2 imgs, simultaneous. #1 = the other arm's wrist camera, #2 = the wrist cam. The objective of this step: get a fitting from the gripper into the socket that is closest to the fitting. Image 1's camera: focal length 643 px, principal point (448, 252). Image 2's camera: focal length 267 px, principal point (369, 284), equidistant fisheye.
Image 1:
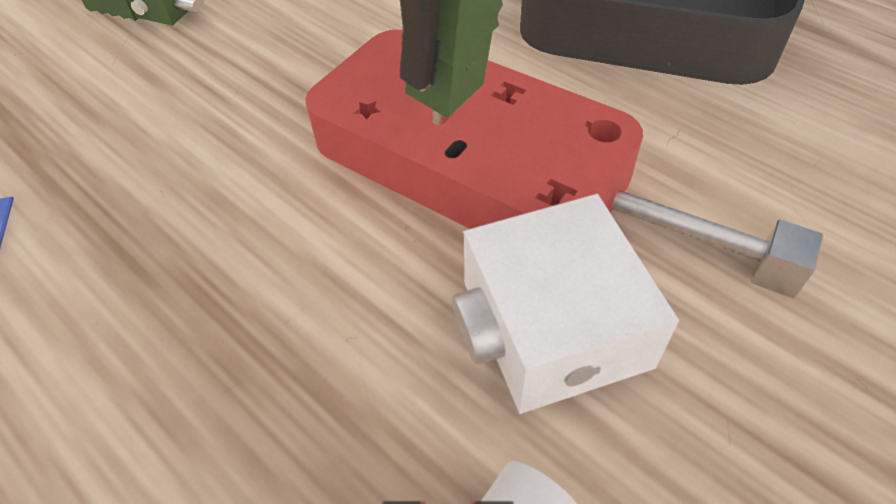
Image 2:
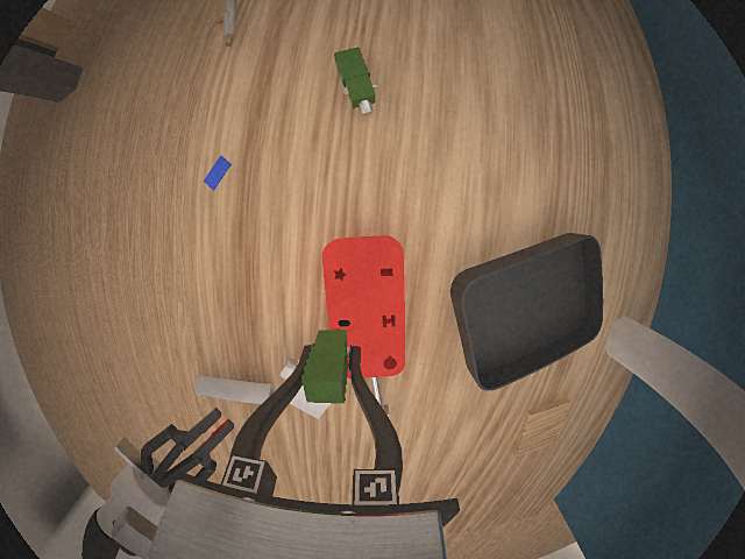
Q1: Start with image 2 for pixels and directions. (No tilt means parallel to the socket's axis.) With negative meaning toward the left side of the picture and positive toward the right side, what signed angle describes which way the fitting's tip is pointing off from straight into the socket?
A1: -2°
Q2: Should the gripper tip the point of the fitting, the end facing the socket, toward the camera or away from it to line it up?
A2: Away from it
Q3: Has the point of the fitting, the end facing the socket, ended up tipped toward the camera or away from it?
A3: Toward the camera
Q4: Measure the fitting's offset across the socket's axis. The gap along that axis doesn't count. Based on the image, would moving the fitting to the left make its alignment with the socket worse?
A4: Yes
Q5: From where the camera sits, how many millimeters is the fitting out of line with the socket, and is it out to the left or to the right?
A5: 5 mm, to the left
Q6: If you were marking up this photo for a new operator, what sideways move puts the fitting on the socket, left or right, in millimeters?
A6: Right, 5 mm
